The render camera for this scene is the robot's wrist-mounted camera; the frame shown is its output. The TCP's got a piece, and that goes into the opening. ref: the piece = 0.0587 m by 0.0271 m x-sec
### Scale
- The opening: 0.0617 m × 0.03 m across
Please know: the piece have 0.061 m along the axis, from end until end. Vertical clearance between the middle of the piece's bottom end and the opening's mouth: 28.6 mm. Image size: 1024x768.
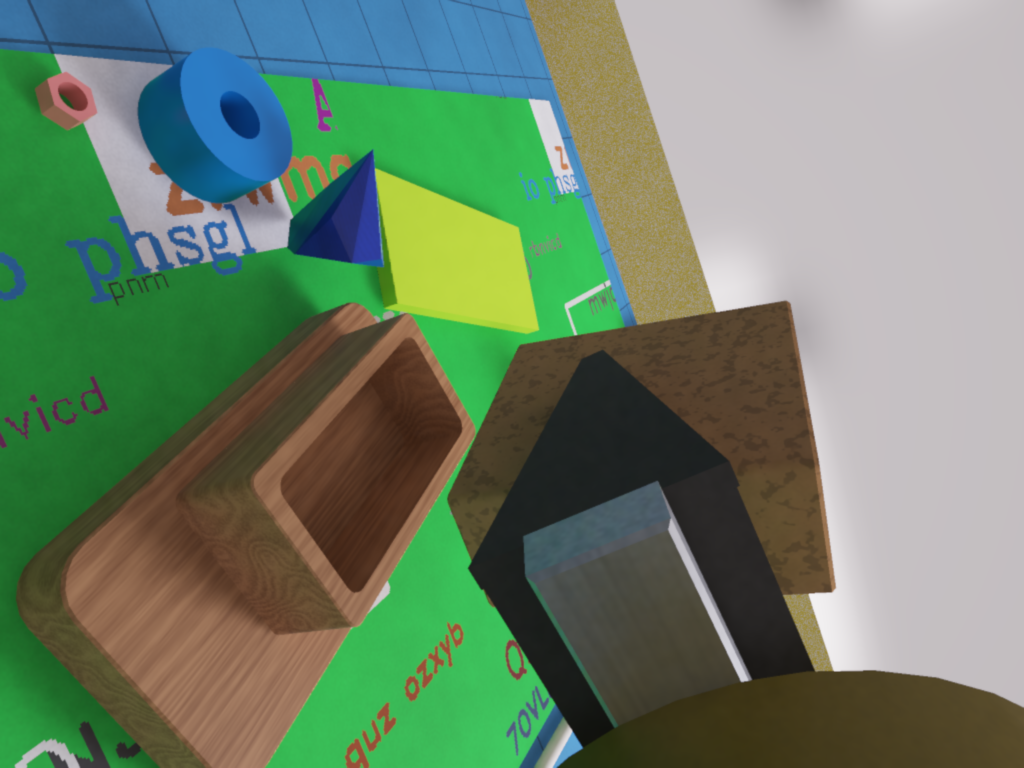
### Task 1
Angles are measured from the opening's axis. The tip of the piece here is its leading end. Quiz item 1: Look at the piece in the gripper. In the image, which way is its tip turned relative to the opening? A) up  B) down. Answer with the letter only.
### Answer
A
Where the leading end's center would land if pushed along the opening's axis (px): [400, 484]

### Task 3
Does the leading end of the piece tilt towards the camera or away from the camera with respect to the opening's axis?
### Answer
Towards

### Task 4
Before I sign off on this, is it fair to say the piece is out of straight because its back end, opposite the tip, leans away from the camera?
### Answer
Yes

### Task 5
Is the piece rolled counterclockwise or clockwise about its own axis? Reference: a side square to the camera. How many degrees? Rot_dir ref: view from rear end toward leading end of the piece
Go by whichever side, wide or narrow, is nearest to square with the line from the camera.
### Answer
34° counterclockwise

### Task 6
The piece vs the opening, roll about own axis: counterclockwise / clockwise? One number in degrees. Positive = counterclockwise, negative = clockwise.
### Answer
0
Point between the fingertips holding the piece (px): [629, 433]
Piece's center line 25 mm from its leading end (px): [621, 448]

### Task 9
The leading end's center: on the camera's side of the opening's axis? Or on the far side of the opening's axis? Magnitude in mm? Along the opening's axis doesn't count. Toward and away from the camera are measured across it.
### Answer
3 mm to the far side

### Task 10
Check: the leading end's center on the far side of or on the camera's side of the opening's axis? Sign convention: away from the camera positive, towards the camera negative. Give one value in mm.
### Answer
3
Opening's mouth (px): [386, 451]
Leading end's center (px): [505, 461]
